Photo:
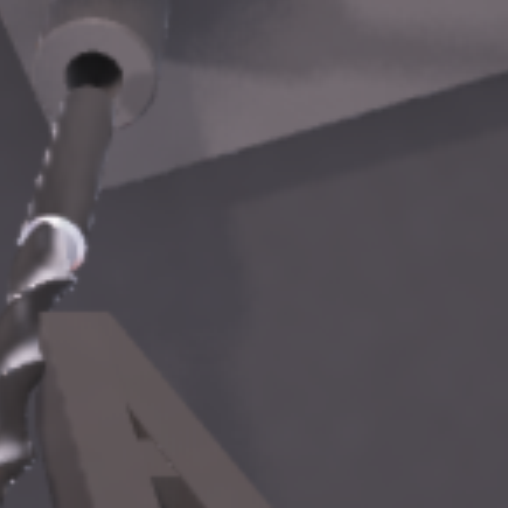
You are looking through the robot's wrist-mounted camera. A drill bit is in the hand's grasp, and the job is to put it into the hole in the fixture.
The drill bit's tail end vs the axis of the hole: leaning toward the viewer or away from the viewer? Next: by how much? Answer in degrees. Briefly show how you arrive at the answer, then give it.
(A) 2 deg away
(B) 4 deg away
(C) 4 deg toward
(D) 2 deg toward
If it were straight, the drill bit would be seen about 25° from end-on
It's seen about 21° from end-on
Its tail end leans 25 - 21 = 4° toward the viewer, so its leading end points away from the viewer
Answer: C
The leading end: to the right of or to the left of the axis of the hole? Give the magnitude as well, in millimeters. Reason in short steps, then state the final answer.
Leading end at (89, 110), hole at (93, 78)
Gap along the axis ≈ 4.5 mm
Pushed straight in, it lands at (94, 88)
Its miss has a component of 2.7 px to the right
Scale that way ≈ 11.9 px/mm
Offset = 2.7 / 11.9 = 0.2 mm
Answer: Right, 0.2 mm
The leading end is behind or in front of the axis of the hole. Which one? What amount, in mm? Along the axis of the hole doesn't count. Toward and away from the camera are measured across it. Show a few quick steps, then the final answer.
Leading end at (89, 110), hole at (93, 78)
Gap along the axis ≈ 4.5 mm
Pushed straight in, it lands at (94, 88)
Its miss has a component of 9.8 px away from the viewer
Scale that way ≈ 10.62 px/mm
Offset = 9.8 / 10.62 = 0.9 mm
Answer: Behind, 0.9 mm
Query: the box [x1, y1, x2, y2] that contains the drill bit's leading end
[66, 89, 111, 130]
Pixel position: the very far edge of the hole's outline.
(87, 103)
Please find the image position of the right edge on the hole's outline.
(122, 84)
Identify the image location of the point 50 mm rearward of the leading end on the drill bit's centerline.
(9, 403)
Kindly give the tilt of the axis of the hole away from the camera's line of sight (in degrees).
24 deg
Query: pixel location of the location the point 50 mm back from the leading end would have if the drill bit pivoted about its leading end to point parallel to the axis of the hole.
(10, 454)
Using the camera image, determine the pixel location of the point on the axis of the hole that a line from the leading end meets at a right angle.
(88, 99)
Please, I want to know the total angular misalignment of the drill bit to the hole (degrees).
4 deg
